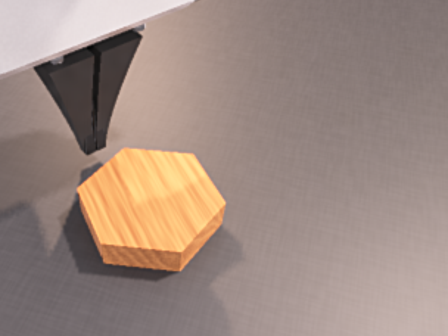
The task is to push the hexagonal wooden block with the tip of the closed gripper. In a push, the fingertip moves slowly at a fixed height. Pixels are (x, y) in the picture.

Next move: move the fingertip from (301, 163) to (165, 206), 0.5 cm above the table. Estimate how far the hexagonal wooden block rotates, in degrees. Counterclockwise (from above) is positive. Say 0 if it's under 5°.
0
